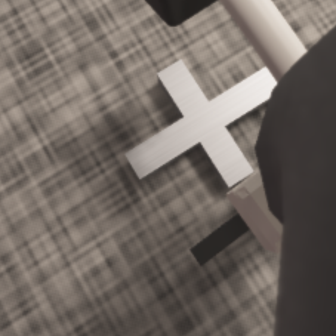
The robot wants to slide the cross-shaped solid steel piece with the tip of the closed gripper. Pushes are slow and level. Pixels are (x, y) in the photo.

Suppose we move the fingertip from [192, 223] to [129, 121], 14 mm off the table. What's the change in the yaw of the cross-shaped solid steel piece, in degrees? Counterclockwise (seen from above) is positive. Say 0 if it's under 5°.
-40
